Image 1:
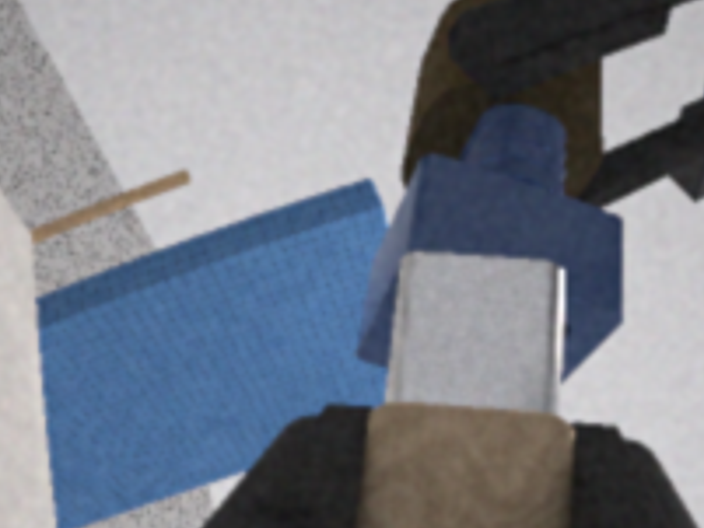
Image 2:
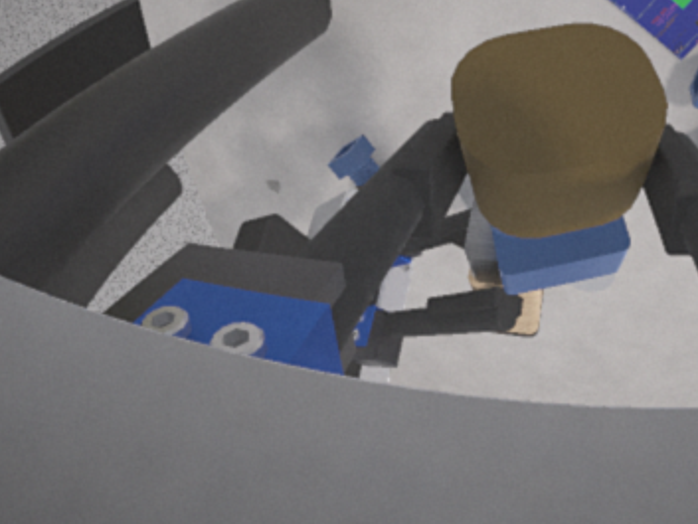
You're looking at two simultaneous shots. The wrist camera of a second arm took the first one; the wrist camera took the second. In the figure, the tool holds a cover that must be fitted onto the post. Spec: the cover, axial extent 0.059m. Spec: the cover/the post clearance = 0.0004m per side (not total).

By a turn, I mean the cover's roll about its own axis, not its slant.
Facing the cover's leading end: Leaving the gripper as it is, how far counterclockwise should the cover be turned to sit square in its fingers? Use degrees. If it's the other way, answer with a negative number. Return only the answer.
16

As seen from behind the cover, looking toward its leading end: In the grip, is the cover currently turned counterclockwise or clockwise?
Counterclockwise
